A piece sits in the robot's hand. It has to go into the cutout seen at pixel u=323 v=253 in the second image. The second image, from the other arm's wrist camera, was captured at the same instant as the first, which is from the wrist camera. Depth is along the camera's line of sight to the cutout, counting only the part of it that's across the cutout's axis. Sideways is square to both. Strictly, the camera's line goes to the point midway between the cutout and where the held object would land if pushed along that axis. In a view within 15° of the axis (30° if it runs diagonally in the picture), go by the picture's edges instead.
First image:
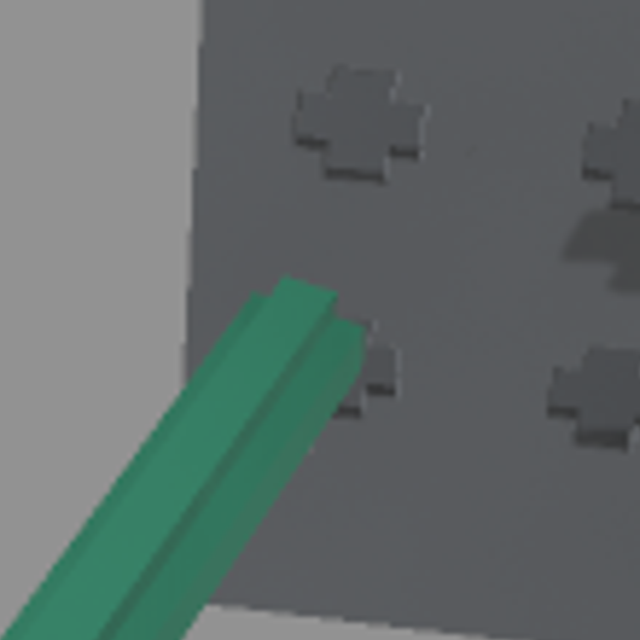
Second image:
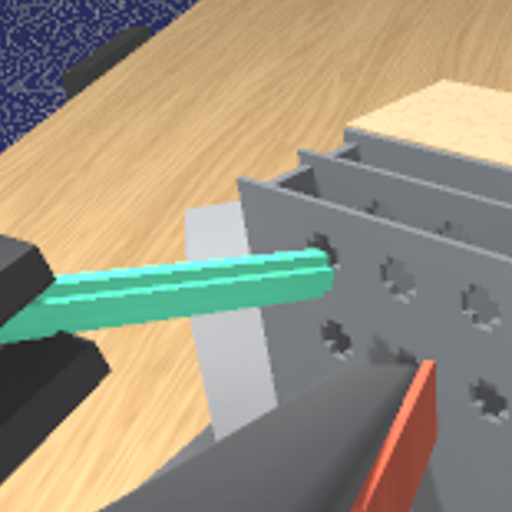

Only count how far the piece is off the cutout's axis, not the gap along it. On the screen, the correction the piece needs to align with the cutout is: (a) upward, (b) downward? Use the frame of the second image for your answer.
(a) upward

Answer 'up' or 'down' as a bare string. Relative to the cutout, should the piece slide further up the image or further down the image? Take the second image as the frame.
up

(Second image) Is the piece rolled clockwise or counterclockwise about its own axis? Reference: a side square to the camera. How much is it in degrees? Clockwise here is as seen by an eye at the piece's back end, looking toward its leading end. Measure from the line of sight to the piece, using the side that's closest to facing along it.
Unclear from this view: probably between 28.0 deg clockwise and 4.0 deg counterclockwise. A closer look or another angle would help.

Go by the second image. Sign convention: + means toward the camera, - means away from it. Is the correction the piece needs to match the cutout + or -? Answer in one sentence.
The correction is -.

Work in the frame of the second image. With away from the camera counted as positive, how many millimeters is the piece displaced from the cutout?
-9.6 mm
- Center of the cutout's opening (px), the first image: (338, 367)
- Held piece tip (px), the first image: (311, 326)
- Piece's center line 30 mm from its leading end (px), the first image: (150, 556)
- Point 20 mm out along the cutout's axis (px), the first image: (319, 504)
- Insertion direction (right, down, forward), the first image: [0.22, -0.63, 0.74]
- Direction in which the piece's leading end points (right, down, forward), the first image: [0.51, -0.65, 0.56]
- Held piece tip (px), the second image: (322, 272)
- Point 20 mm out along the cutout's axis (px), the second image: (256, 291)
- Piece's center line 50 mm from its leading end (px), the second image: (103, 299)
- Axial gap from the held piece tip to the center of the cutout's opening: 9.4 mm
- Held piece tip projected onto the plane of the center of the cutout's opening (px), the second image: (352, 255)
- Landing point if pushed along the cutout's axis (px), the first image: (320, 266)

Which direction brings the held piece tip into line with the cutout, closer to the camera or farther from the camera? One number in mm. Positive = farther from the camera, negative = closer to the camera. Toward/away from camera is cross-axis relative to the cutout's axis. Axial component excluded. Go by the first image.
9.9

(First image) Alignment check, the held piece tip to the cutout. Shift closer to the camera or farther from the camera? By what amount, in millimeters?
Farther, 9.9 mm
